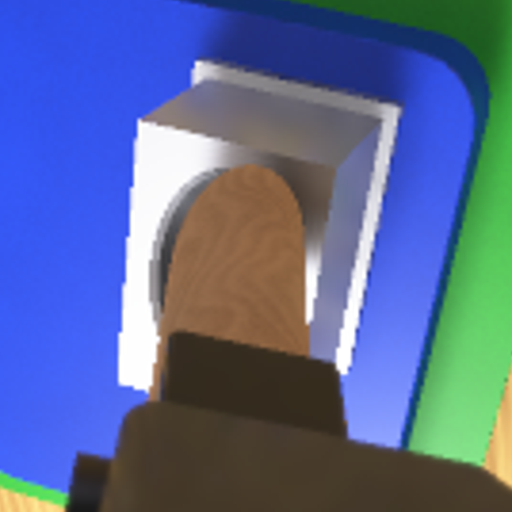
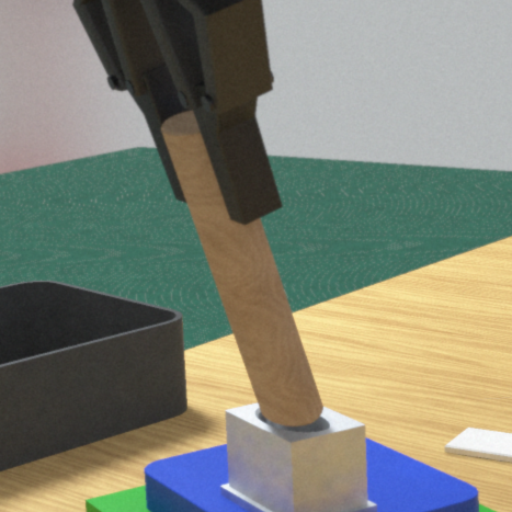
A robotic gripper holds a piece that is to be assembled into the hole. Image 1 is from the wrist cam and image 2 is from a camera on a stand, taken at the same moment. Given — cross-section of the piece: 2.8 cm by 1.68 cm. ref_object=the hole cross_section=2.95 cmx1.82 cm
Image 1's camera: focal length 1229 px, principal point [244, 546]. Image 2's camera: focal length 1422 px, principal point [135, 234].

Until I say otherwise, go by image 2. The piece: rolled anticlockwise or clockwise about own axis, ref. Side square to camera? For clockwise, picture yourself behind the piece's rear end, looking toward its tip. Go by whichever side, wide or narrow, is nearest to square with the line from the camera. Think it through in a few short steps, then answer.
Across its tip, its midline runs from [270, 420] to [312, 397]
Square to the camera, that would run from [268, 417] to [315, 401]
So it's rolled about 21° anticlockwise
Answer: anticlockwise
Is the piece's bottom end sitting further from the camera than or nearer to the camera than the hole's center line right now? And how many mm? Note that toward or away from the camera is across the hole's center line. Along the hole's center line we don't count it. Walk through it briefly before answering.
Image 2: tip at [291, 409], hole at [293, 417]
Image 1: tip at [236, 268], hole at [218, 284]
Let g be the gap along the axis, d the offset away from image 2's camera, and s the offset to the right in image 2
s ≈ -0.4 mm
In image 2 it looks 2.5 mm out along the axis: 0.95 g + 0.32 d = 2.5
In image 1 it looks -3.0 mm out along the axis: 0.48 g + 0.88 d + 0.01 s = -3.0
Solving: g = 4.6 mm, d = -5.9 mm
Answer: 5.9 mm nearer
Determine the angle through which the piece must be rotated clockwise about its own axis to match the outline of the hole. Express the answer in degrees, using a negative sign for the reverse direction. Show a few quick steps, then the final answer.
Across its tip, its midline runs from [270, 420] to [312, 397]
Matched to the hole, that would run from [272, 421] to [311, 397]
So it's rolled about 5° clockwise
Answer: -5
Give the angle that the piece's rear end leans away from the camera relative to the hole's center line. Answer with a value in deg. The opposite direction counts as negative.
-9
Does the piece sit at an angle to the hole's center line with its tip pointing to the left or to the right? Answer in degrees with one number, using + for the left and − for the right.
-15
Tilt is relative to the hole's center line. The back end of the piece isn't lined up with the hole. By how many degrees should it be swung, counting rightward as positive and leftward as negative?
+15°
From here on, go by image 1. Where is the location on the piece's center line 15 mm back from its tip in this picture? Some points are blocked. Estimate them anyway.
[232, 319]
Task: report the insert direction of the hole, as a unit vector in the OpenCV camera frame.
[0.32, -0.52, 0.79]
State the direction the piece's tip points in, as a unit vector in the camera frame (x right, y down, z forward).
[0.02, -0.59, 0.81]
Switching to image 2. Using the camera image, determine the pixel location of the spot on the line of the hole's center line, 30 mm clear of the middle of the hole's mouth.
[289, 323]
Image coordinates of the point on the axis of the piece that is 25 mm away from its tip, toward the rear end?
[267, 337]
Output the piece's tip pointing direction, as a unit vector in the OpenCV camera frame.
[0.33, 0.89, 0.31]
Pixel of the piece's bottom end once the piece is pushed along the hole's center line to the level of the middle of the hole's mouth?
[292, 423]
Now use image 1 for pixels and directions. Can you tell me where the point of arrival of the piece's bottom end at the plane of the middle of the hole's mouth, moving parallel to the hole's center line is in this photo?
[247, 256]
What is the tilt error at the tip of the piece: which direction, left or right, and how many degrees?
Left, 17°
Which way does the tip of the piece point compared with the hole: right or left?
Left
